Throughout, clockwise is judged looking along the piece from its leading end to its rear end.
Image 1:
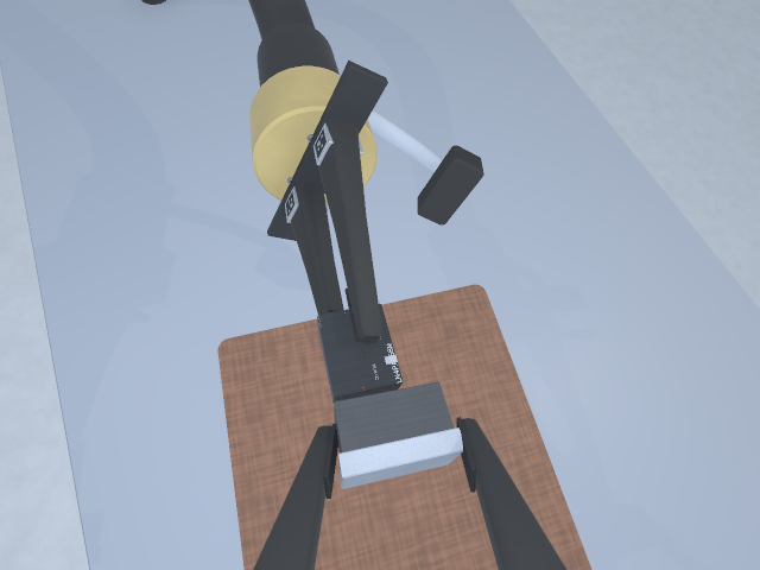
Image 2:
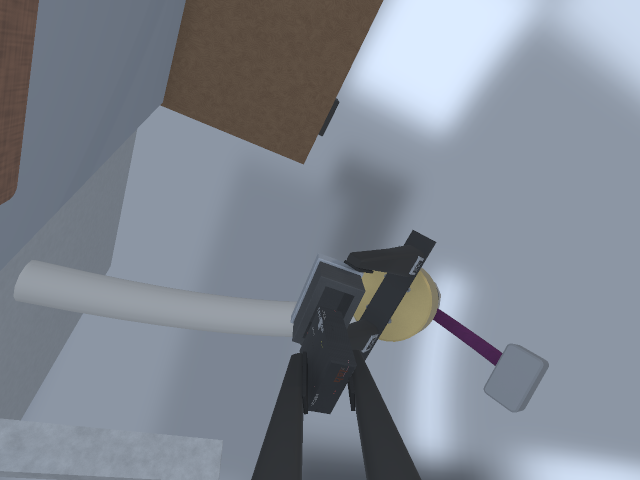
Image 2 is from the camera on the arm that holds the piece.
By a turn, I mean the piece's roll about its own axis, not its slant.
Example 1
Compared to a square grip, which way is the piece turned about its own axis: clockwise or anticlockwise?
Anticlockwise
